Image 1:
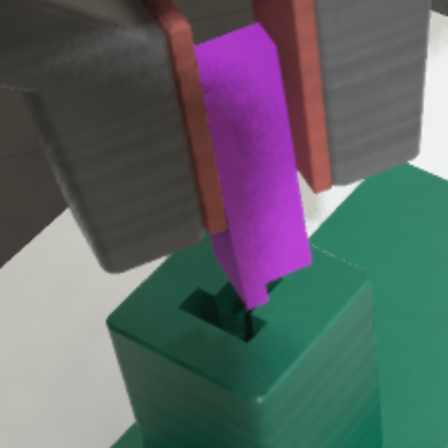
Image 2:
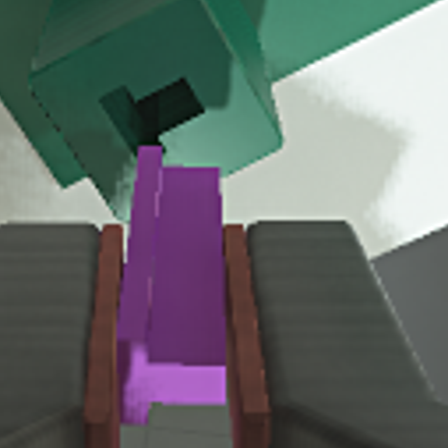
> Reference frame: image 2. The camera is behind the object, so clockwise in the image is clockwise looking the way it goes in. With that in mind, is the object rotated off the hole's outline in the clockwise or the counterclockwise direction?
It's rotated off in the clockwise direction.
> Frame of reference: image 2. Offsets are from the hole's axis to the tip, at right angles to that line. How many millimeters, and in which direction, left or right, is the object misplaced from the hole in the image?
2 mm, right
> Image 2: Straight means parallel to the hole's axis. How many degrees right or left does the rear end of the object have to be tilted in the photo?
2° right.
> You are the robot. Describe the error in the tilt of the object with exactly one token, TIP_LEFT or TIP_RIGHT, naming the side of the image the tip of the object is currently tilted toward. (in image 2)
TIP_RIGHT
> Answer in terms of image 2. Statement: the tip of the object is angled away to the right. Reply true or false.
true
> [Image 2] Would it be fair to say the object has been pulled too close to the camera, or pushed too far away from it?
pushed
